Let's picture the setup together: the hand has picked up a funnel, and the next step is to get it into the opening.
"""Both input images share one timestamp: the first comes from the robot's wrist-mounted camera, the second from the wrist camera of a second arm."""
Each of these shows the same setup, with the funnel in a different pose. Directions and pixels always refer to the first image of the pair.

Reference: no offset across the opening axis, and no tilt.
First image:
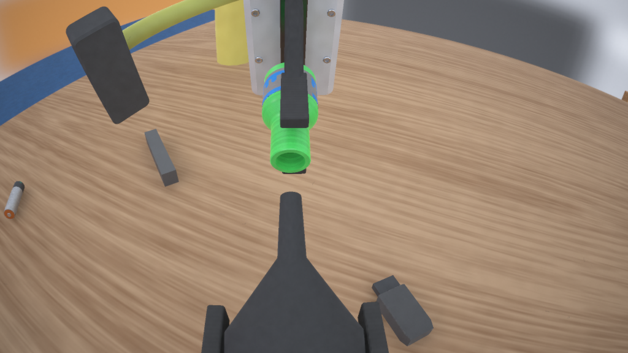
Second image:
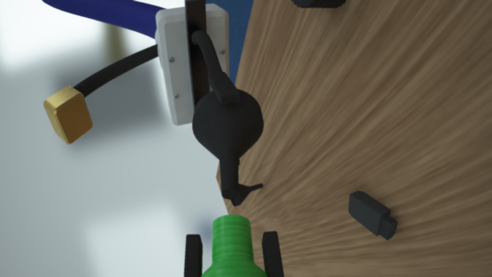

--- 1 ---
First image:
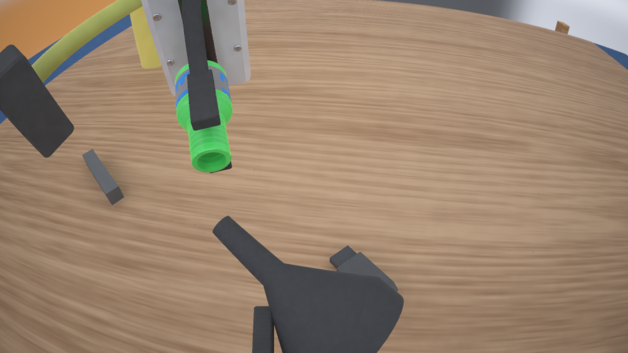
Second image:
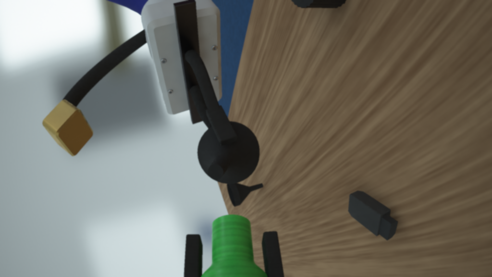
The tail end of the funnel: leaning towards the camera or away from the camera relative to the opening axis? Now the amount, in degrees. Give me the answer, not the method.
away, 5°
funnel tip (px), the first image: (221, 224)
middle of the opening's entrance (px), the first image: (211, 161)
